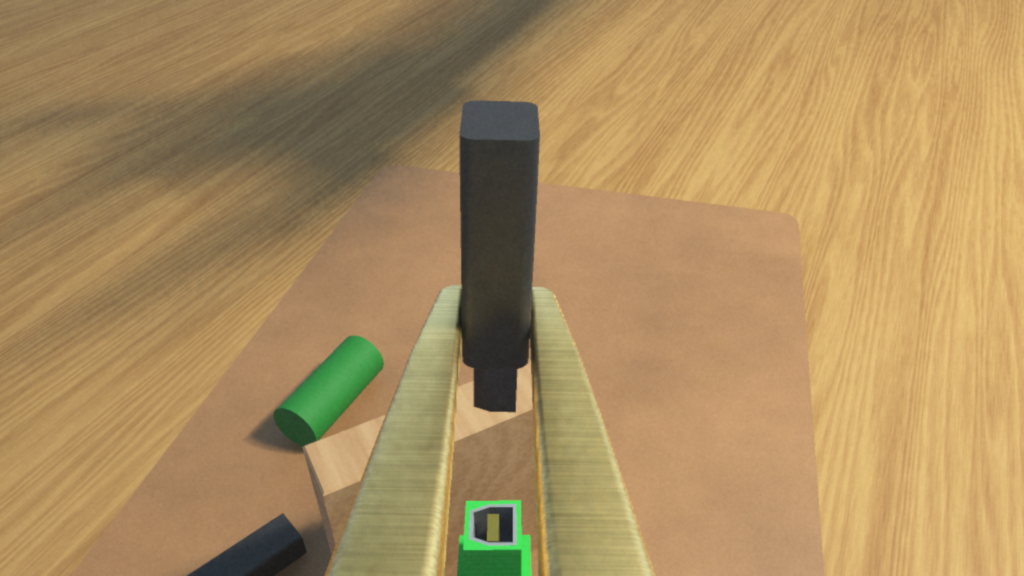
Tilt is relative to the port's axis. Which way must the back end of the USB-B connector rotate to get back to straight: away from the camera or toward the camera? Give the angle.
Away from the camera, 2°
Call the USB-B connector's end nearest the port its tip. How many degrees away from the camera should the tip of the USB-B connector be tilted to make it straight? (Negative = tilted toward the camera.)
-2°
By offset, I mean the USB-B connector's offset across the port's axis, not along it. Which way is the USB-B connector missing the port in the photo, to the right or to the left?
It's missing it to the right.
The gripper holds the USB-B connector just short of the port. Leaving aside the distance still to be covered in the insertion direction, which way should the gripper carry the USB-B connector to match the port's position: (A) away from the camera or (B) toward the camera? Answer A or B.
B
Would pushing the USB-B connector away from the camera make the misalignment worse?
Yes
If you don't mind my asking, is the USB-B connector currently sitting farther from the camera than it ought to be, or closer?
farther
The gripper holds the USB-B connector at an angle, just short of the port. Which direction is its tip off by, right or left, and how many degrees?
Left, 2 degrees
